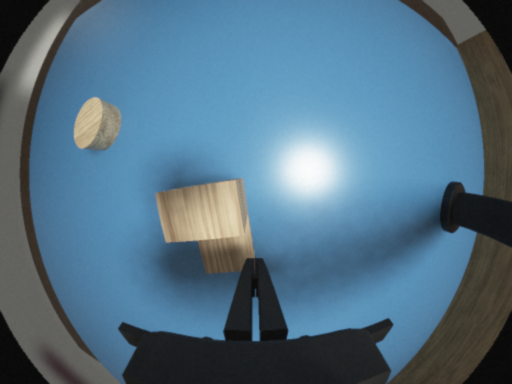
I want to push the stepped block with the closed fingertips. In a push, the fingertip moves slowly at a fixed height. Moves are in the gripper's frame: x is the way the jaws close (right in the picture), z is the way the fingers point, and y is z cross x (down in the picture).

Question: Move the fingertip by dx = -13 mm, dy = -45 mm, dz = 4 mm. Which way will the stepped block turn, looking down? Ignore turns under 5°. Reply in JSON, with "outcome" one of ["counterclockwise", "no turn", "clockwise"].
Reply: {"outcome": "counterclockwise"}
